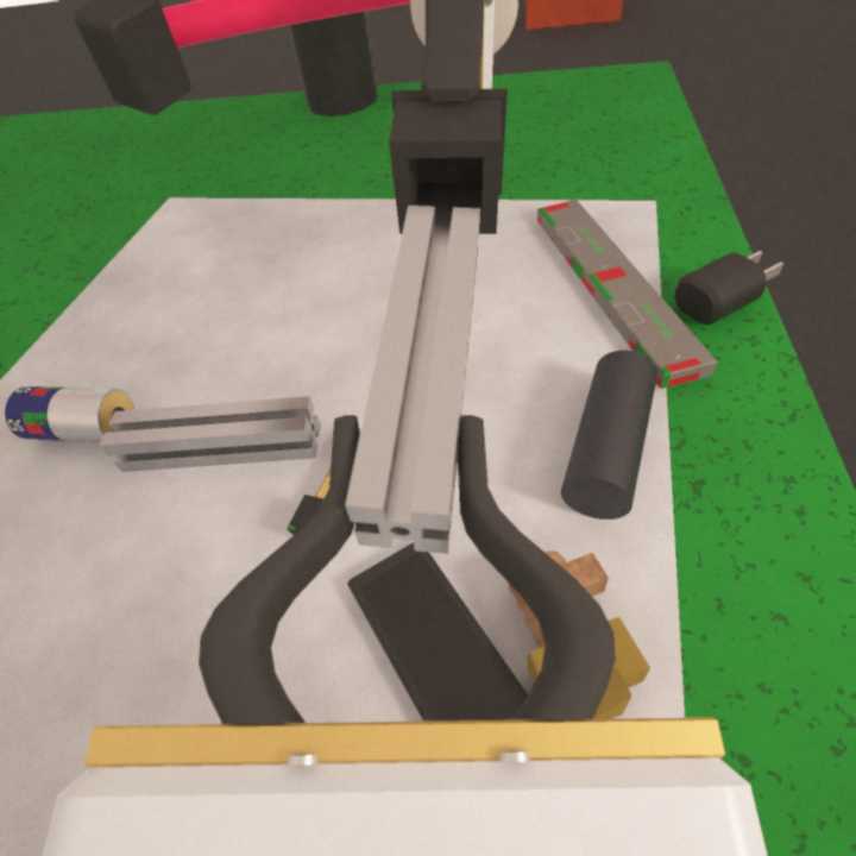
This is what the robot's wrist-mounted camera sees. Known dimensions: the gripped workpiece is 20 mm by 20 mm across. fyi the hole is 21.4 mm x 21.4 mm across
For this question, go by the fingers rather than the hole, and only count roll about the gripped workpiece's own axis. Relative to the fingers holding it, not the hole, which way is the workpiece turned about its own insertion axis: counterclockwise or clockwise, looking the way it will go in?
Counterclockwise
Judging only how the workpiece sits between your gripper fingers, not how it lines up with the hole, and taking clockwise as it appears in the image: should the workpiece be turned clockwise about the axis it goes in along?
Yes
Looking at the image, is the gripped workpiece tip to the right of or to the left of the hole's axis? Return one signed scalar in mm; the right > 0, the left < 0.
0.6
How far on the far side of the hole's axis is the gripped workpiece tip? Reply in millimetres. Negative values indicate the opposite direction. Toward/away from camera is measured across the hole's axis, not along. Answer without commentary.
4.7
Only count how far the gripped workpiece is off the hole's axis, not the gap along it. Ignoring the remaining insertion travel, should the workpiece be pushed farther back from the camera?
No.
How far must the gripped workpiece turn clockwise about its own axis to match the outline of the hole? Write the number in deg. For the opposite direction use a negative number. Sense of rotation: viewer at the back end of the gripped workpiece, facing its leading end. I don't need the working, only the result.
-2
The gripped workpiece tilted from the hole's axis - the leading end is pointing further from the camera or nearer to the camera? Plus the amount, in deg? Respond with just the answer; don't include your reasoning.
0 deg
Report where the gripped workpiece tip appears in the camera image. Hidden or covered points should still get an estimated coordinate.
[444, 236]
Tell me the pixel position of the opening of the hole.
[446, 191]
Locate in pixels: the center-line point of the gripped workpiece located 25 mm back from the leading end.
[435, 297]
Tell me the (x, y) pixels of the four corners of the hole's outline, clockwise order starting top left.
[407, 158], [483, 157], [481, 221], [413, 221]
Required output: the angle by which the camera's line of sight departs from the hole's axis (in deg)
35 deg
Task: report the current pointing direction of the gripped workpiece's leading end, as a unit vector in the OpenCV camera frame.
[0.12, -0.83, 0.54]
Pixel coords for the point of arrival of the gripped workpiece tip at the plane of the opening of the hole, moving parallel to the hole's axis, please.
[447, 204]
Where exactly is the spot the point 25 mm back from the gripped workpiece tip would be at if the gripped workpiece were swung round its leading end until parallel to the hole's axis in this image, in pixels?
[438, 298]
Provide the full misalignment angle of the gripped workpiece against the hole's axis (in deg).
2 deg
